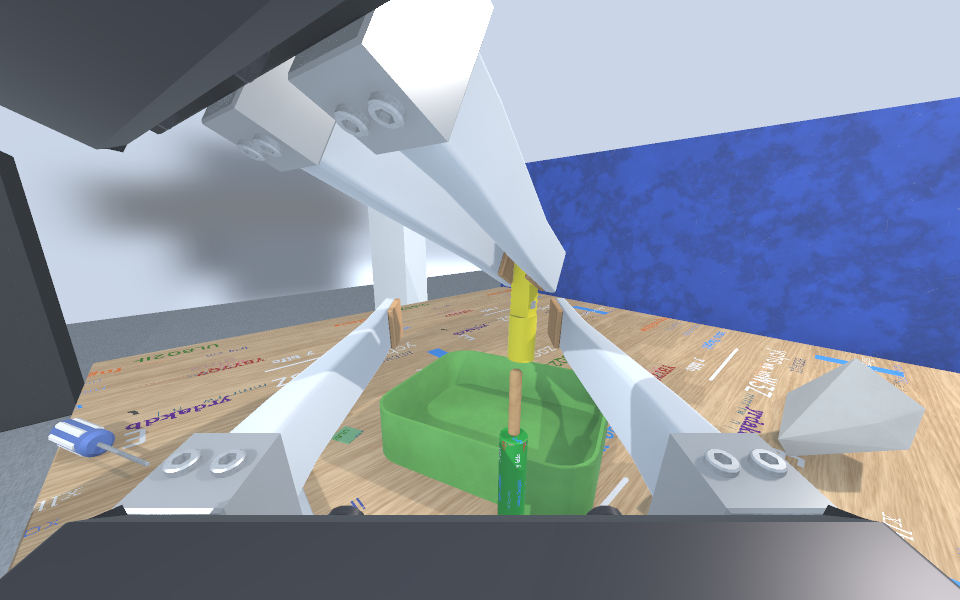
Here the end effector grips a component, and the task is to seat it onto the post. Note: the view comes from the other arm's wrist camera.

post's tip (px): (516, 369)
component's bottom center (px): (520, 358)
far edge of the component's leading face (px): (520, 353)
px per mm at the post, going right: 2.3
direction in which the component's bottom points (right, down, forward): [-0.02, 0.97, 0.23]
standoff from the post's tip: 8.9 mm
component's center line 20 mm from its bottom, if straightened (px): (522, 312)
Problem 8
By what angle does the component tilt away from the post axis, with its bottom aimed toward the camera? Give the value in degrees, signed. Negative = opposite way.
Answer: +1
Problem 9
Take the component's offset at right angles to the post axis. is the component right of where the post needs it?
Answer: yes
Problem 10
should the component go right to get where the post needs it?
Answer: no
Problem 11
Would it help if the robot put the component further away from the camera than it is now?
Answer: Yes
